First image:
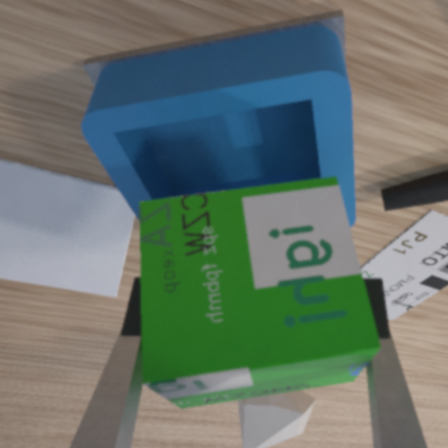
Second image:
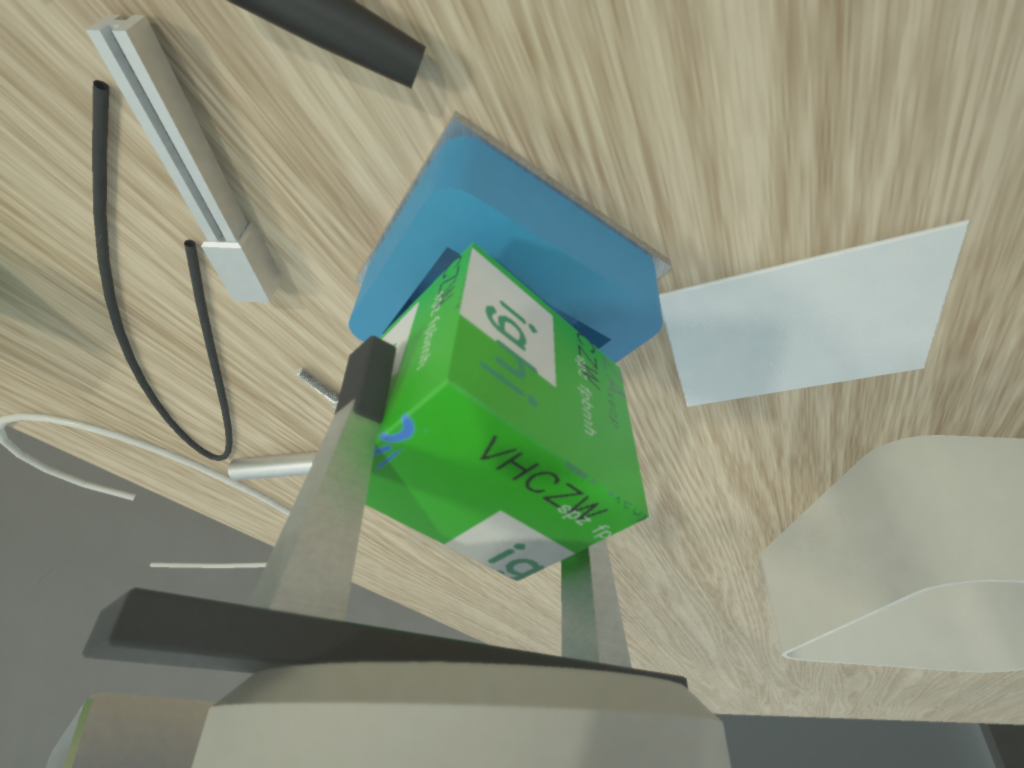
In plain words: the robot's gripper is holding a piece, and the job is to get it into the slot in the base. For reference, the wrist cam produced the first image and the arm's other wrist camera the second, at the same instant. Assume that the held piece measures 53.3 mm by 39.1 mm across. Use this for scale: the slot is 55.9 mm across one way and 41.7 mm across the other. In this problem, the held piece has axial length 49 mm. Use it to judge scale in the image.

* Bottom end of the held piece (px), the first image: (244, 224)
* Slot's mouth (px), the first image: (229, 172)
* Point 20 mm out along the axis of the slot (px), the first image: (227, 221)
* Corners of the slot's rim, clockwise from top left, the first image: (112, 132), (311, 99), (324, 205), (168, 227)
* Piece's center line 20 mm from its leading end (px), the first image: (252, 283)
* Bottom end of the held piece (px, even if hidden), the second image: (500, 352)
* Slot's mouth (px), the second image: (495, 336)
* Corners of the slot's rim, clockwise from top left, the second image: (447, 246), (611, 339), (529, 400), (382, 333)
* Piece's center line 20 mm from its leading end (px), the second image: (497, 403)
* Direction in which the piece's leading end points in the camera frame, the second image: [0.03, -0.66, 0.75]
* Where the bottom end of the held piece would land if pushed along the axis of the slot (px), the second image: (504, 315)
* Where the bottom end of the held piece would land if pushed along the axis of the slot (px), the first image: (244, 192)
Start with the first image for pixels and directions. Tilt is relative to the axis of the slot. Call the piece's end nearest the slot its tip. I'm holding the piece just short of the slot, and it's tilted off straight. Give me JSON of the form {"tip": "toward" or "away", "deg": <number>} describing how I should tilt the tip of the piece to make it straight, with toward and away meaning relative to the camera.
{"tip": "away", "deg": 9}
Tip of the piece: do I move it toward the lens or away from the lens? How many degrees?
Away from the lens, 9°
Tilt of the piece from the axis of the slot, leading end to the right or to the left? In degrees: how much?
8 degrees left
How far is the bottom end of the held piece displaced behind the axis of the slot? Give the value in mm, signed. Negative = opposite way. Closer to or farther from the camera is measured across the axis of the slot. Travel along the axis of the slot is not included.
8
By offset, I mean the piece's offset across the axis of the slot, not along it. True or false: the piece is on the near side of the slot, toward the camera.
False
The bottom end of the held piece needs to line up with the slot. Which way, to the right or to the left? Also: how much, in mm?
5 mm left
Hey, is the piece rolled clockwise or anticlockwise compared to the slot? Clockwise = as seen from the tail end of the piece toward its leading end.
Clockwise
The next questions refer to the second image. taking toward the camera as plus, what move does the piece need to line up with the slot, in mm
-9 mm
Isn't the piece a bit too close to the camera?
Yes
